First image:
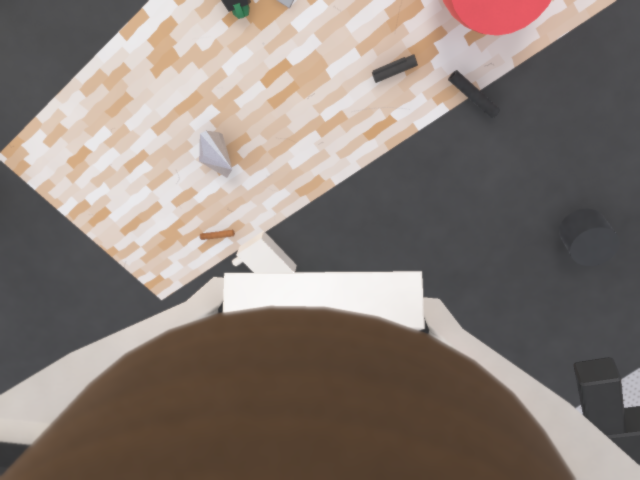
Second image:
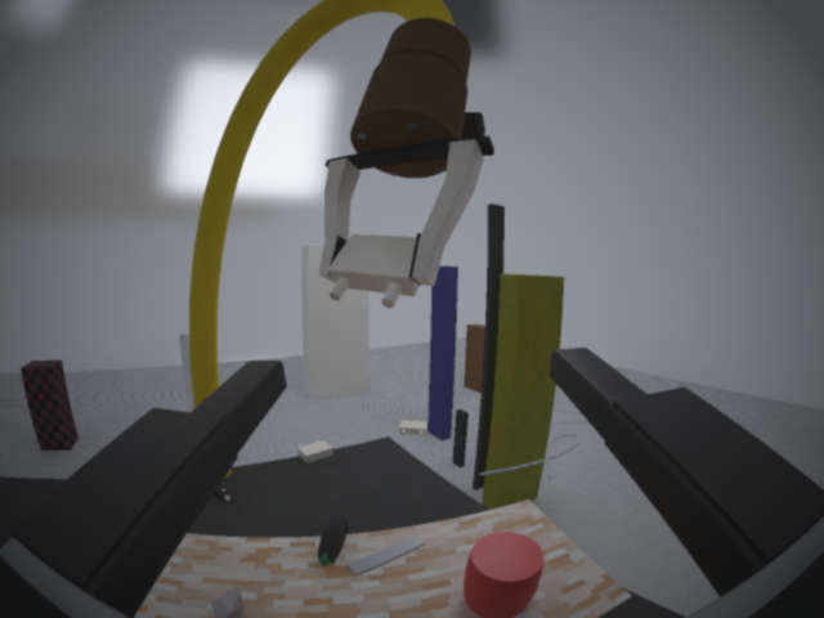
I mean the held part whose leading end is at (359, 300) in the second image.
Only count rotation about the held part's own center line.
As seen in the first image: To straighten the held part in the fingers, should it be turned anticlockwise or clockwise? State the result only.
clockwise
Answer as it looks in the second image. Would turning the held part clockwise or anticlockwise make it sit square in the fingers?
anticlockwise
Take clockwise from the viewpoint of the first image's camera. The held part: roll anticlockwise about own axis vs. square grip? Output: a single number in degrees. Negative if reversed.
5.8
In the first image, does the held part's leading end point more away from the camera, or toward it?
away
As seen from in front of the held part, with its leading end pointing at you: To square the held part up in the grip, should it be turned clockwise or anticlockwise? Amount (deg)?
anticlockwise, 5.8 degrees
